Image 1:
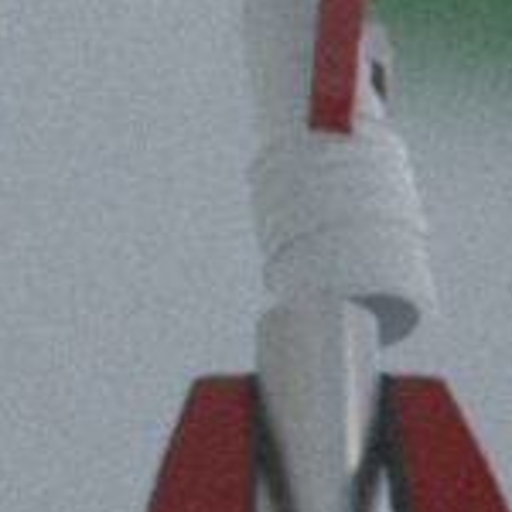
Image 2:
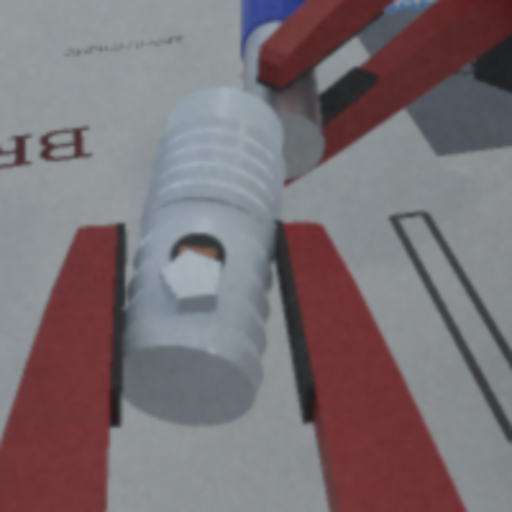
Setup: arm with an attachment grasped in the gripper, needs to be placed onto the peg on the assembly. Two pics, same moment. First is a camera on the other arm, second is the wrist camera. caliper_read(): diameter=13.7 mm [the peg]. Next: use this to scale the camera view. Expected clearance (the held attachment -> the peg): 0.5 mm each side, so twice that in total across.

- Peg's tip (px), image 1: x=316, y=323
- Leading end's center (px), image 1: x=359, y=325
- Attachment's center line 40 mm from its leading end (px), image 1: x=304, y=62
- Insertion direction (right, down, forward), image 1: [0.00, 0.78, -0.63]
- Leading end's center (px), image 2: x=225, y=130
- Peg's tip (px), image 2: x=283, y=146
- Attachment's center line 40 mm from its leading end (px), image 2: x=193, y=332
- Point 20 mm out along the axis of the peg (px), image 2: x=287, y=223
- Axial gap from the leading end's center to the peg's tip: 4 mm
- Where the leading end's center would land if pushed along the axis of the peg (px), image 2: x=226, y=116
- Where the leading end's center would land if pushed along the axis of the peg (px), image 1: x=361, y=356

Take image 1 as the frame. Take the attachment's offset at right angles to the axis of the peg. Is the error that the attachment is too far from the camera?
Yes

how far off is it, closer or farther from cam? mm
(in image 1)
farther, 10 mm

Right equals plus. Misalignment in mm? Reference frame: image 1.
5 mm

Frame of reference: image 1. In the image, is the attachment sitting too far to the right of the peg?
Yes

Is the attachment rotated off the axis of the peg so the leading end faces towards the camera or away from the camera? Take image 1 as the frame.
Towards

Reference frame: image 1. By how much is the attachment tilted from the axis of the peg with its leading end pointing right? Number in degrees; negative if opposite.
+8

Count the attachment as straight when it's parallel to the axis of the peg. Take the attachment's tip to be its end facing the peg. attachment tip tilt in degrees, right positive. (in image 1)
8
